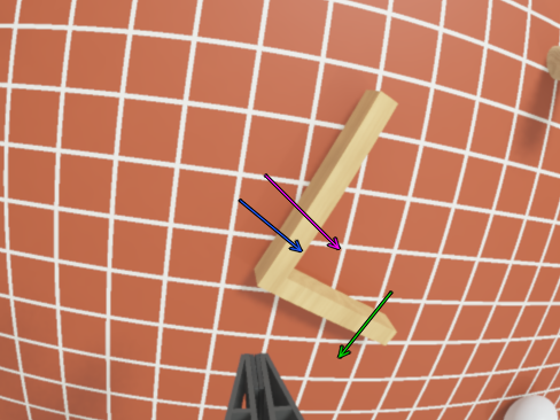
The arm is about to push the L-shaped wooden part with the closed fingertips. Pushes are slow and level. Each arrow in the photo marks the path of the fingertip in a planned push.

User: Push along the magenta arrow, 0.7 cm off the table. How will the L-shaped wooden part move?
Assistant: It slides along with almost no turn.
